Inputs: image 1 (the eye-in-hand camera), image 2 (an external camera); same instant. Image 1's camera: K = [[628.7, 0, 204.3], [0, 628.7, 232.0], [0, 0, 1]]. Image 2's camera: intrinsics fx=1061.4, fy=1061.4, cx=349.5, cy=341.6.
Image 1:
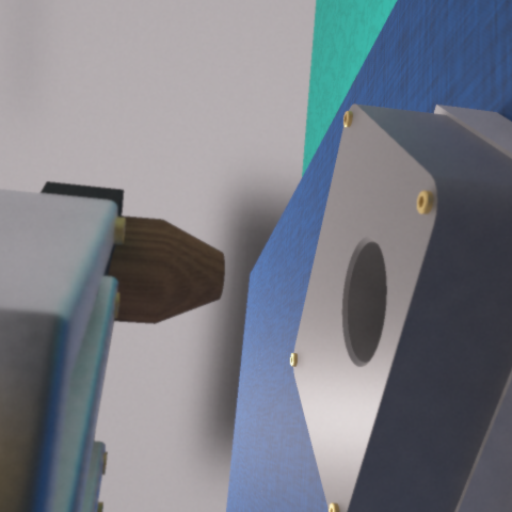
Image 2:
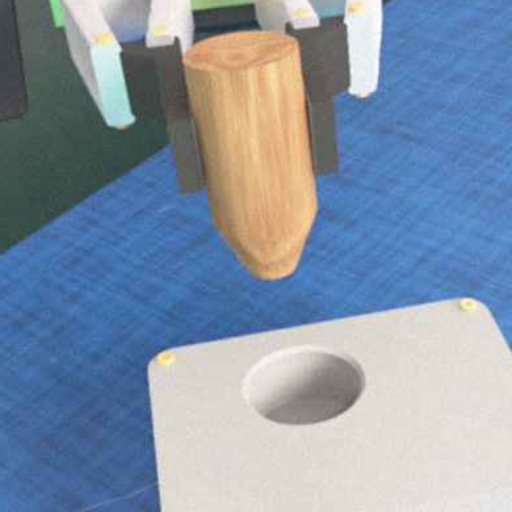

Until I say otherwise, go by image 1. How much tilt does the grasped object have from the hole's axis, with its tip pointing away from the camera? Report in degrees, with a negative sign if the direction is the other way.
4
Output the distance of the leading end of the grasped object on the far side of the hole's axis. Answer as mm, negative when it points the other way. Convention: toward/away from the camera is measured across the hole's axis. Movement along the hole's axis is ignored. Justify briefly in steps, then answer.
Image 1: tip at (220, 275), hole at (362, 301)
Image 2: tip at (272, 266), hole at (304, 383)
Let g be the gap along the axis, d the offset away from image 1's camera, and s the offset downward in image 1
s ≈ -3.1 mm
In image 1 it looks 36.6 mm out along the axis: 0.95 g + 0.33 d = 36.6
In image 2 it looks 31.8 mm out along the axis: 0.77 g - 0.53 d + 0.36 s = 31.8
Solving: g = 39.9 mm, d = -4.1 mm
Answer: -4.1
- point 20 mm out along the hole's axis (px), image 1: (290, 294)
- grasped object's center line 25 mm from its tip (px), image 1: (125, 268)
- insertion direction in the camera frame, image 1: [0.99, 0.10, 0.08]
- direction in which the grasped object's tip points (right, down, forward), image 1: [0.99, 0.08, 0.15]
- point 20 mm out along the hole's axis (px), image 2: (297, 328)
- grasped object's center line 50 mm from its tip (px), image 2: (245, 86)
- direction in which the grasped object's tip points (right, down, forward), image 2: [0.09, 0.82, 0.56]
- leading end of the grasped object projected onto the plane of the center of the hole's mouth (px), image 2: (287, 382)
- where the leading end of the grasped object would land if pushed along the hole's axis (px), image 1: (368, 290)
